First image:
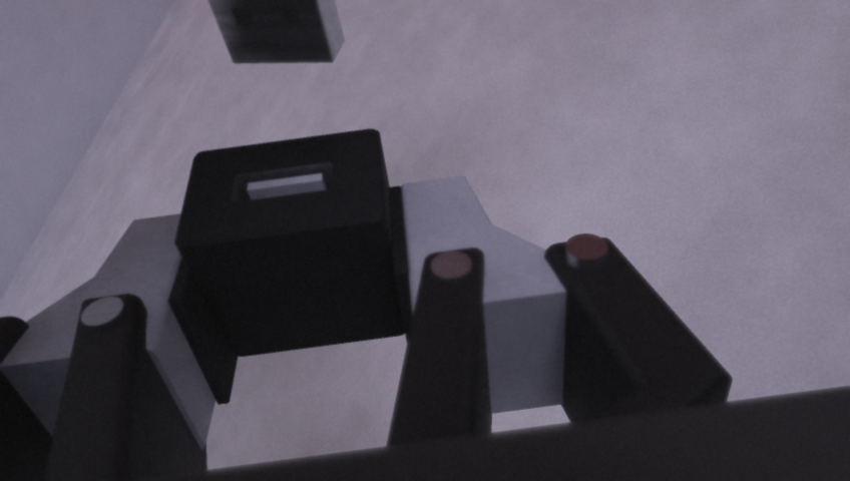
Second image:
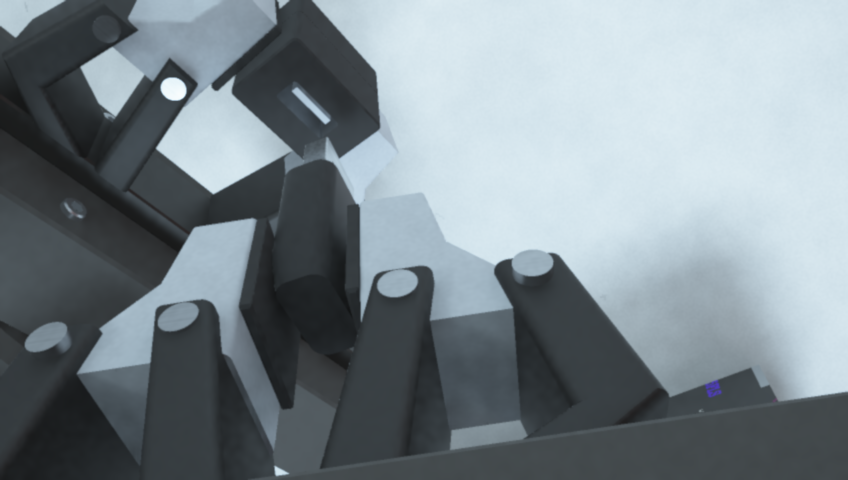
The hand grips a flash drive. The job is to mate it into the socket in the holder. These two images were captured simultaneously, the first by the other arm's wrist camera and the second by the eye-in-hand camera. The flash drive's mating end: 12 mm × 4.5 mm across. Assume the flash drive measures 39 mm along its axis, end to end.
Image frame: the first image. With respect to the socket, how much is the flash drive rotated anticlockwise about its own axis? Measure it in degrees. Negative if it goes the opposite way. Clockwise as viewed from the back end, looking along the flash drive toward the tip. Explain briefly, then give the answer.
Across its tip, its midline runs from [240, 54] to [340, 52]
Matched to the socket, that would run from [236, 62] to [342, 43]
So it's rolled about 17° clockwise
Answer: -17
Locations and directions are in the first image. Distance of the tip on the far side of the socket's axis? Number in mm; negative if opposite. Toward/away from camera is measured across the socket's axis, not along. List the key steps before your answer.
The first image: tip at [289, 53], socket at [282, 181]
The second image: tip at [330, 167], socket at [308, 110]
Let g be the gap along the axis, d the offset away from the first image's camera, and s the offset to the right in the first image
s ≈ 5.1 mm
In the first image it looks 13.2 mm out along the axis: 0.77 g + 0.63 d - 0.02 s = 13.2
In the second image it looks 9.6 mm out along the axis: 0.49 g - 0.76 d + 0.43 s = 9.6
Solving: g = 16.5 mm, d = 0.9 mm
Answer: 0.9
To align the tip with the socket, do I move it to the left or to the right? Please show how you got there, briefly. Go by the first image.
Tip at [289, 53], socket at [282, 181]
Gap along the axis ≈ 16.5 mm
Pushed straight in, it lands at [320, 166]
Its miss has a component of 40.8 px to the right
Scale that way ≈ 7.94 px/mm
Offset = 40.8 / 7.94 = 5.1 mm
Answer: Left
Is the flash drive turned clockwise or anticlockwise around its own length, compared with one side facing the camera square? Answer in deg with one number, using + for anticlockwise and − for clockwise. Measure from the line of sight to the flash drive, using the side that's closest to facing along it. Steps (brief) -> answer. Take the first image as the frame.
Across its tip, its midline runs from [240, 54] to [340, 52]
Square to the camera, that would run from [236, 68] to [341, 38]
So it's rolled about 29° clockwise
Answer: -29
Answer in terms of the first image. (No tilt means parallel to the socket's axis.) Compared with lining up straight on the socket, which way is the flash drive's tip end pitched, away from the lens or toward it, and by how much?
Toward the lens, 2°
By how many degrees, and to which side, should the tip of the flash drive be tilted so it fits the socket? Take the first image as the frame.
2° to the left
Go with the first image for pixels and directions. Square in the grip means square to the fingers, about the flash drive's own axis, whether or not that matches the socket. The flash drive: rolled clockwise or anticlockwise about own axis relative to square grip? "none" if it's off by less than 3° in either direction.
Anticlockwise
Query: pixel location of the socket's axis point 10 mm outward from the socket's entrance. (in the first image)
[260, 117]
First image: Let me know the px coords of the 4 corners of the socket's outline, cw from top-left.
[235, 174], [332, 161], [332, 188], [230, 202]
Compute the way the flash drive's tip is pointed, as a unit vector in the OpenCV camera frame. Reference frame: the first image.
[0.14, 0.69, 0.71]
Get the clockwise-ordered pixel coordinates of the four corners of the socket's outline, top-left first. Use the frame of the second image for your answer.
[275, 95], [294, 80], [339, 124], [320, 138]
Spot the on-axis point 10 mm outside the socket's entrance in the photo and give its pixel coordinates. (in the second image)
[305, 137]
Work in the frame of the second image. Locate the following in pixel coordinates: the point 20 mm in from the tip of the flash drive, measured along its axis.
[325, 232]
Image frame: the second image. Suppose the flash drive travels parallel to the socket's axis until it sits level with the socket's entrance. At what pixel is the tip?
[331, 121]
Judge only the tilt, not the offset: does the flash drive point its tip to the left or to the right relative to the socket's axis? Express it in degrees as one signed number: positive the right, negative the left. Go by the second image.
1
